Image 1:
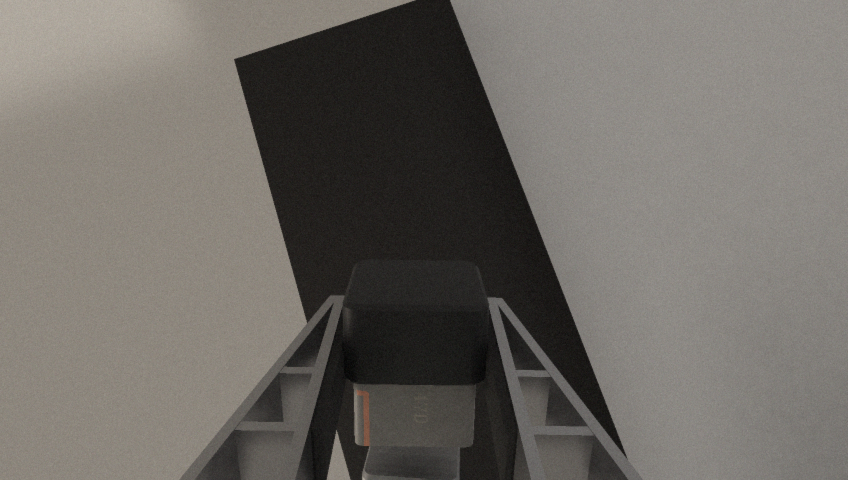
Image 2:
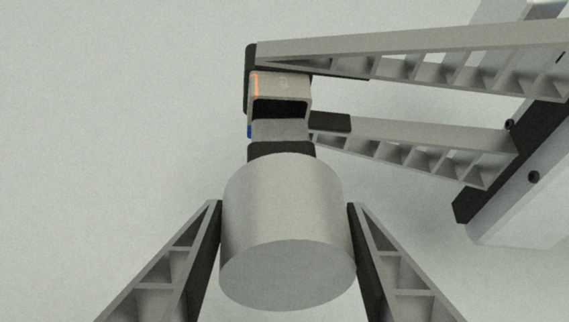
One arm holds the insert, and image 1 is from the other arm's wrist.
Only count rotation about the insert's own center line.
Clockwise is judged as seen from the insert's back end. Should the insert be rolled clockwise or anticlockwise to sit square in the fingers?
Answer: Anticlockwise
